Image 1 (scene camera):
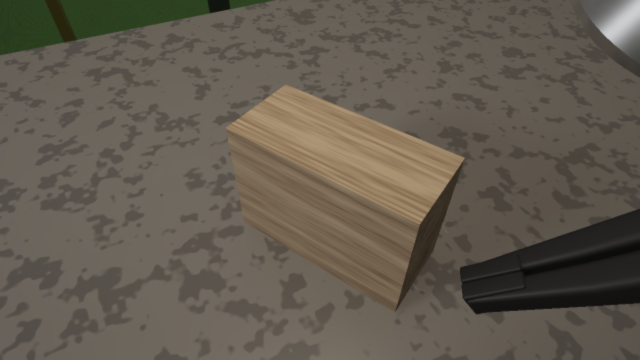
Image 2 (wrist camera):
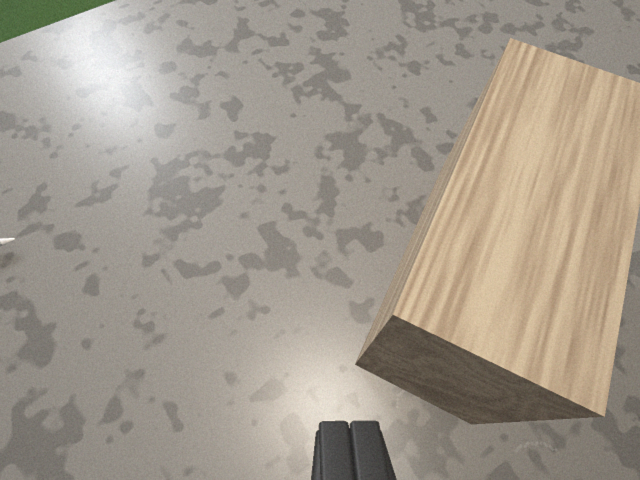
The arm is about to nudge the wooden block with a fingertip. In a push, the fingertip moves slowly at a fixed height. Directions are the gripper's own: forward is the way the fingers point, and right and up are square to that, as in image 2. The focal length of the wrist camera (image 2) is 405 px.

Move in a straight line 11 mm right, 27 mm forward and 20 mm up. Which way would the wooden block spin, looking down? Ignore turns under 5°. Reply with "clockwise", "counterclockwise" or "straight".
clockwise

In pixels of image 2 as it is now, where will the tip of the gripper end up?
(384, 290)

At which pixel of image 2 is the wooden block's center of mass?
(489, 242)

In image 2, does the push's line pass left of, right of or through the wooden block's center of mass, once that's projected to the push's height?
Left of it
